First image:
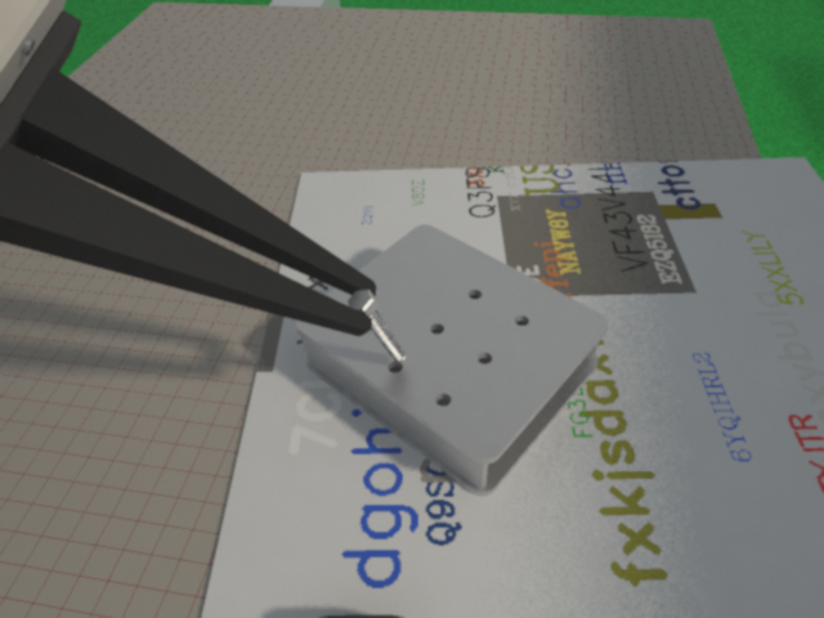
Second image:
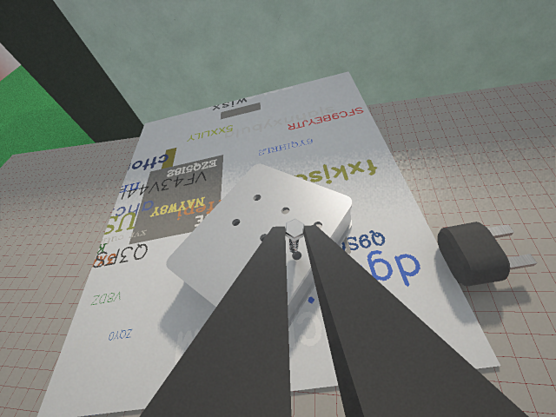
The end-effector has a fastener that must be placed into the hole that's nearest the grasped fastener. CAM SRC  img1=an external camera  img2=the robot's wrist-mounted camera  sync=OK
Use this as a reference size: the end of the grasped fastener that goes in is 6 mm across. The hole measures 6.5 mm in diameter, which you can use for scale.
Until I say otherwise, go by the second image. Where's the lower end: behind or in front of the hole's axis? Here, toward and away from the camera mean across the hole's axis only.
Behind
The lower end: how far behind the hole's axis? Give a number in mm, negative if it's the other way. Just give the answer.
2
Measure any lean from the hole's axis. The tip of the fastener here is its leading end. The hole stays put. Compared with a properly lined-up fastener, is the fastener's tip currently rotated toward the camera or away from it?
The tip is rotated 17° away from the camera.
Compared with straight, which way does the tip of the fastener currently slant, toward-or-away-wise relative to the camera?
Away from the camera
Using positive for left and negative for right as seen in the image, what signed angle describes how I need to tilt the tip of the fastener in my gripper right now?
-5°
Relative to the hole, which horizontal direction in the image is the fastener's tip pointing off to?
Left
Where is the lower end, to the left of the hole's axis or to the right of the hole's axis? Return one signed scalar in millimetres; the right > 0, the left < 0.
-1
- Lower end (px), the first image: (399, 356)
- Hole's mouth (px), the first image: (395, 367)
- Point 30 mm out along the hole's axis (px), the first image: (390, 320)
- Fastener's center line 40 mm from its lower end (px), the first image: (363, 305)
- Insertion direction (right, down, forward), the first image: [0.04, 0.68, 0.74]
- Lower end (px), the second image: (293, 248)
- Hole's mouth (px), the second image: (296, 255)
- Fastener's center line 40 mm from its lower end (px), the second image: (294, 230)
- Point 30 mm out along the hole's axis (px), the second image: (288, 231)
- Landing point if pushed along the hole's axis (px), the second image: (294, 252)
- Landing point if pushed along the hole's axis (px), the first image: (400, 365)
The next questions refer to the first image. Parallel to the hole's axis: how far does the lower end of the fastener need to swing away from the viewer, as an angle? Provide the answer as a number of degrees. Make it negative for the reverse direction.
-7
